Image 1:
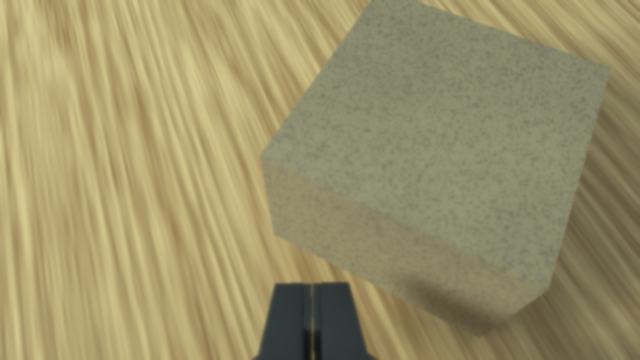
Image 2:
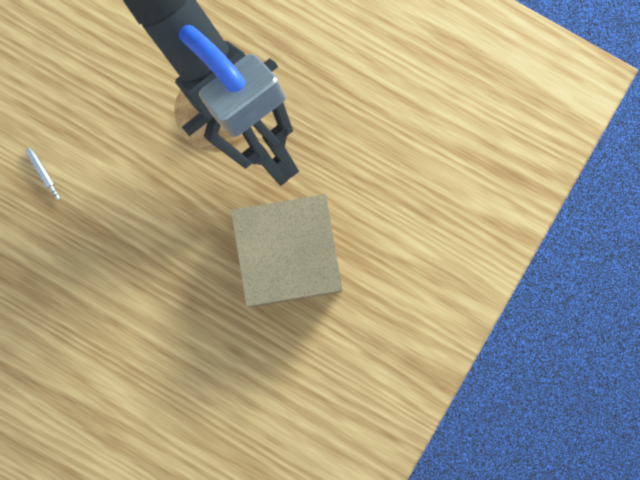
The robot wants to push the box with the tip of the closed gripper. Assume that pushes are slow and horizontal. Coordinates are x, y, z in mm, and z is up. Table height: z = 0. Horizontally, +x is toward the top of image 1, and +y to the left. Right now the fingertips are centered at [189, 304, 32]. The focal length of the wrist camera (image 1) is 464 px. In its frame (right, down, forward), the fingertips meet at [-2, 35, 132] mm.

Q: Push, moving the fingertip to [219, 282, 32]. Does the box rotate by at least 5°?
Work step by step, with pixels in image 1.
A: The push goes from [312, 304] to [383, 209].
In image 1, it goes mostly up.
The center of mass is at [427, 158]. Projected to the push's height, it's at [430, 150].
The push's line passes through the center of mass.
Pushing up, through the center of mass, slides it with almost no turn.
Answer: No.
